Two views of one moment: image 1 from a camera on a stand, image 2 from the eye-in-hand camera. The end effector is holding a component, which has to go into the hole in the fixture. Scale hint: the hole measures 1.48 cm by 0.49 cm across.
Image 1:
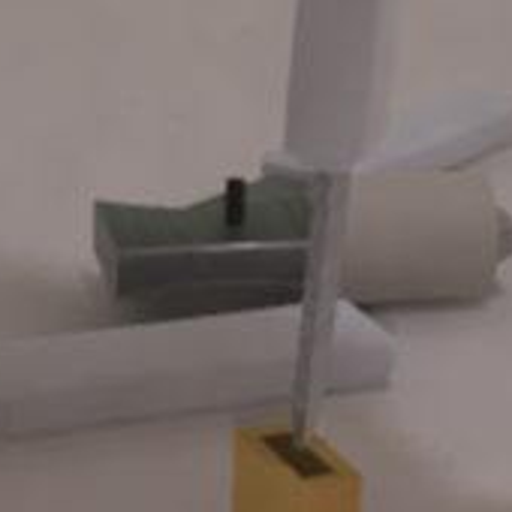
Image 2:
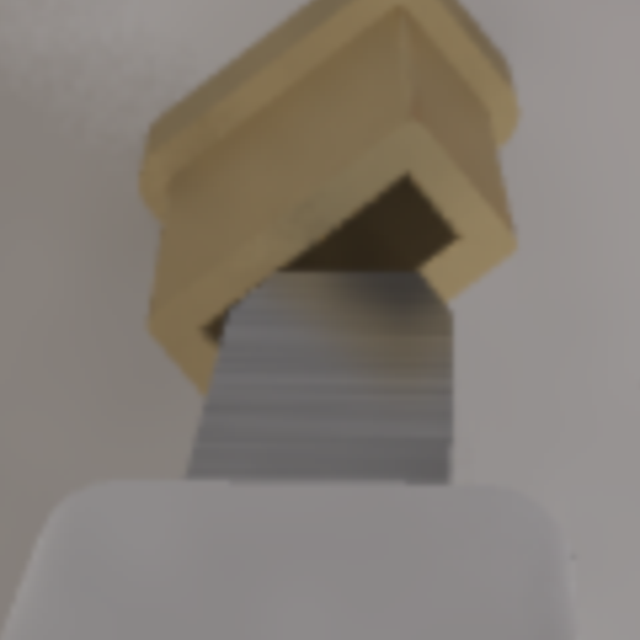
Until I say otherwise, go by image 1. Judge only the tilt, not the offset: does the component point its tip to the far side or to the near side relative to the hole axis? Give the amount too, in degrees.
Near side, 3°
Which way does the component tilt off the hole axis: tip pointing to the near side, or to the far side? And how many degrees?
Near side, 3°
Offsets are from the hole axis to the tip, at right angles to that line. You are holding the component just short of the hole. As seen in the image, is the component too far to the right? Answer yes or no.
Yes
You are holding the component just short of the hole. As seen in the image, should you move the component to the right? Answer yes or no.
No
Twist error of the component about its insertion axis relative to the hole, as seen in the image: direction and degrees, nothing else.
clockwise 38°
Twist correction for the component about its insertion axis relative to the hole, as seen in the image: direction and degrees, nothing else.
counterclockwise 38°
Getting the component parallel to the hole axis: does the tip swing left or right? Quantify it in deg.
Right, 4°
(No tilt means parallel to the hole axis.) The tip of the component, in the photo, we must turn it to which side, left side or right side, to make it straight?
right
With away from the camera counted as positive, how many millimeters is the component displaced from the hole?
-1.2 mm
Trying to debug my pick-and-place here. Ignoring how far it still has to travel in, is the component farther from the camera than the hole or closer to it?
Closer
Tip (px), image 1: [305, 439]
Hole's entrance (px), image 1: [297, 453]
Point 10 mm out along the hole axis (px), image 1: [299, 381]
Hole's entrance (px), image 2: [331, 285]
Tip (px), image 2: [348, 280]
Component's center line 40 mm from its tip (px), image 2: [302, 609]
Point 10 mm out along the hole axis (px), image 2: [333, 357]
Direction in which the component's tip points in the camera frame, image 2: [0.04, -0.12, 0.99]
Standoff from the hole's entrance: 2.4 mm
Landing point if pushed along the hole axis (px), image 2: [347, 263]
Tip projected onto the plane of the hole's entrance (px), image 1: [304, 457]
